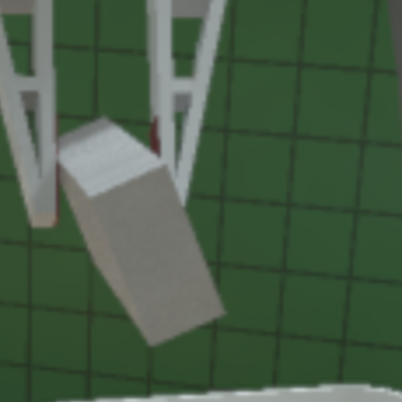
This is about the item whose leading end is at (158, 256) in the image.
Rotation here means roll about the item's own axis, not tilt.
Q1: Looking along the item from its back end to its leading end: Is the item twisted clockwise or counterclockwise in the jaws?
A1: Clockwise
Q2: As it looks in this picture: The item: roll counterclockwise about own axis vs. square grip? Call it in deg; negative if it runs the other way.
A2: +24
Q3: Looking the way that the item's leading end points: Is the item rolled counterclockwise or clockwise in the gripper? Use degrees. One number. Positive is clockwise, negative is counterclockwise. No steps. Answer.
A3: +24
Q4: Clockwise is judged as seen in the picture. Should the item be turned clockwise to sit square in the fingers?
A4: Yes
